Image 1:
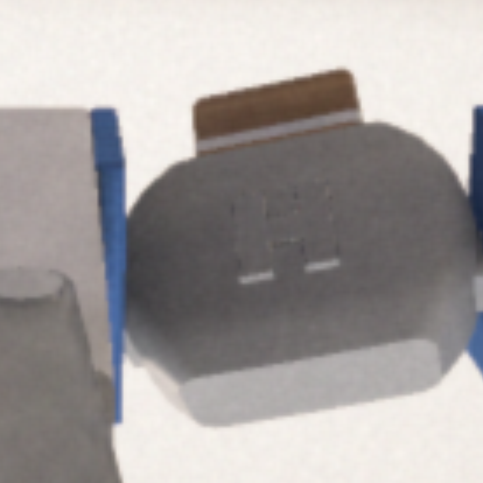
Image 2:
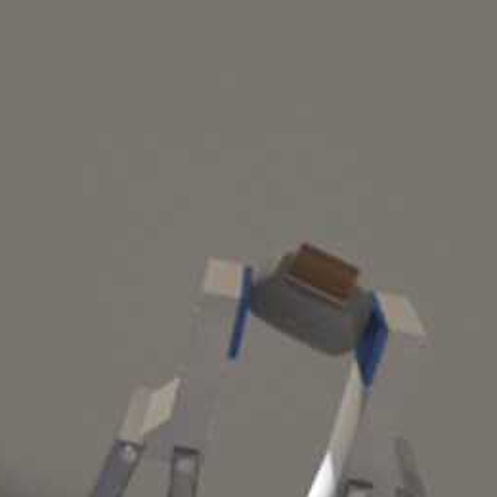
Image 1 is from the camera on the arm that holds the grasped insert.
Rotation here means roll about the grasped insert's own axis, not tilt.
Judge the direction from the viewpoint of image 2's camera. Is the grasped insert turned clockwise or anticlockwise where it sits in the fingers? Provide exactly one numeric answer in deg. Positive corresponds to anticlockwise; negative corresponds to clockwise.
-18
